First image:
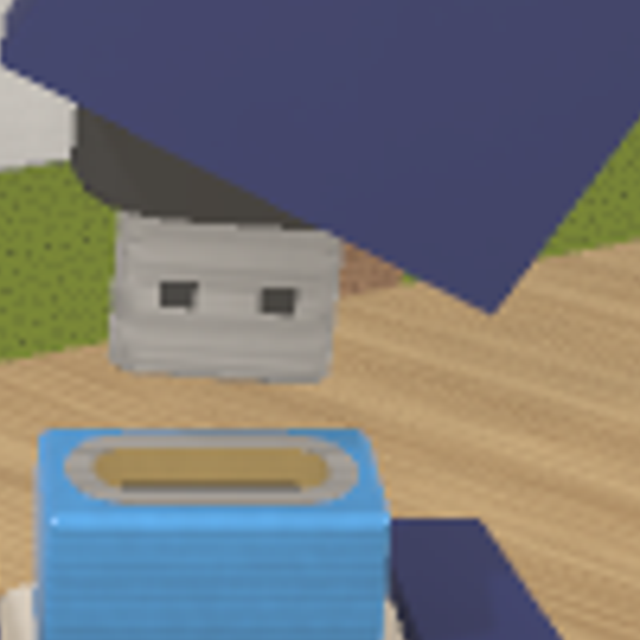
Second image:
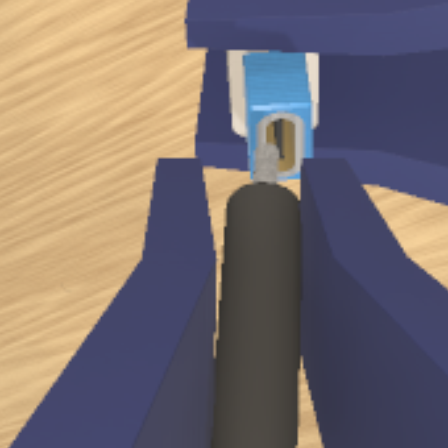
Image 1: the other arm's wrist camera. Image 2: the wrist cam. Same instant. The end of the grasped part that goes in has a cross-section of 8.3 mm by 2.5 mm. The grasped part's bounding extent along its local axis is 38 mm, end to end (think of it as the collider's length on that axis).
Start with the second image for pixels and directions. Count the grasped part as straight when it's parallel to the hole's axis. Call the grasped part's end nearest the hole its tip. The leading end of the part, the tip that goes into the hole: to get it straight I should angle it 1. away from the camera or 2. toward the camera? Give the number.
2
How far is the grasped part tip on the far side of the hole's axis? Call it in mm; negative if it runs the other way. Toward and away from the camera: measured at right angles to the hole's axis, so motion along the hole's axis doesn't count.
-0.4
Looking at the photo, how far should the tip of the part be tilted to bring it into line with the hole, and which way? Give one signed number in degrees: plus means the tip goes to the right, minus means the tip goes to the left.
-6°
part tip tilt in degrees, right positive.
6
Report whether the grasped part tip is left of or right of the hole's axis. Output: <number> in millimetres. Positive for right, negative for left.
-1.8
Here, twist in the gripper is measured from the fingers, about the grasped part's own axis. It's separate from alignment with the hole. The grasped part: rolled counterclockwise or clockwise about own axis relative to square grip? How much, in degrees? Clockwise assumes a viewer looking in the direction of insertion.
Counterclockwise, 2°
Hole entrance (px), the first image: (211, 469)
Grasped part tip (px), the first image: (217, 369)
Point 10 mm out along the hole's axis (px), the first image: (222, 228)
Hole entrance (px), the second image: (280, 145)
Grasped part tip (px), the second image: (266, 168)
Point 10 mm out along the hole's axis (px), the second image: (289, 220)
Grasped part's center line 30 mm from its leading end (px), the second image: (255, 415)
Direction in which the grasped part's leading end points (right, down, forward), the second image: [0.10, -0.65, 0.76]
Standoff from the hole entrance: 3.2 mm
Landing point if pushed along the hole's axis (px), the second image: (263, 145)
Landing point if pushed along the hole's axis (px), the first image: (214, 444)
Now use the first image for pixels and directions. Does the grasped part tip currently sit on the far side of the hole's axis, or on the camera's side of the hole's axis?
Far side
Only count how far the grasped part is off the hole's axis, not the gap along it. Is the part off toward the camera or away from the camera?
away from the camera
